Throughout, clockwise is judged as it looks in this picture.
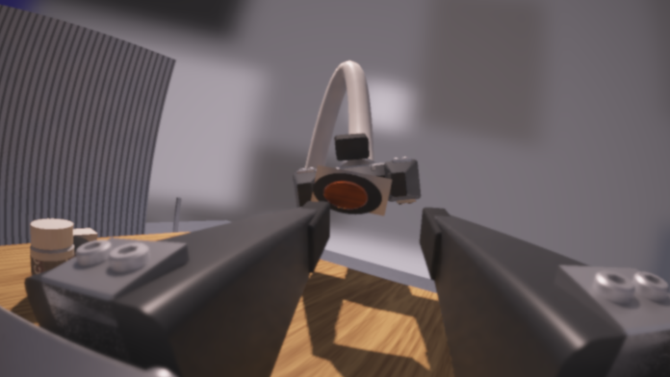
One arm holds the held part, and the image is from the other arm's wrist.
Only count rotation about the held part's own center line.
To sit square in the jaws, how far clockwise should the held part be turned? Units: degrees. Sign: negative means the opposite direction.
-18
